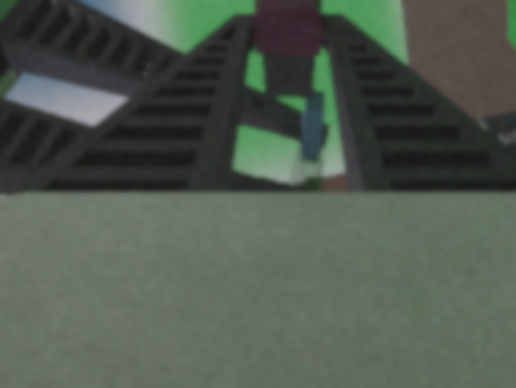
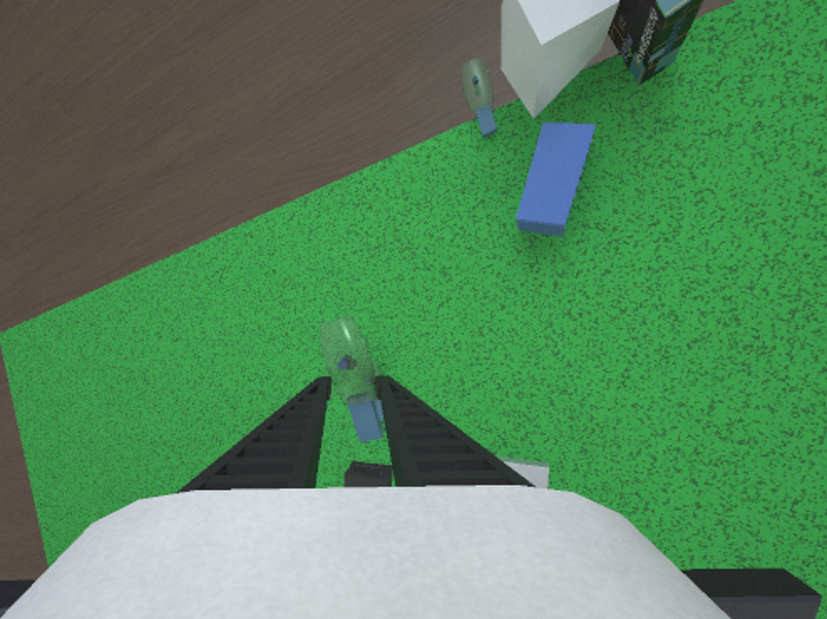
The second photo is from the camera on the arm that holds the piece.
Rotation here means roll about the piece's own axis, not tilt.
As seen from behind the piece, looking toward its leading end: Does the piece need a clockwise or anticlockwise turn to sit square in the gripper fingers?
anticlockwise

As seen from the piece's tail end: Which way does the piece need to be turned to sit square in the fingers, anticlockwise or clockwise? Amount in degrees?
anticlockwise, 13°

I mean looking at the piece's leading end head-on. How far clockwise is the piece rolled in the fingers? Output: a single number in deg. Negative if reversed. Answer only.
-13
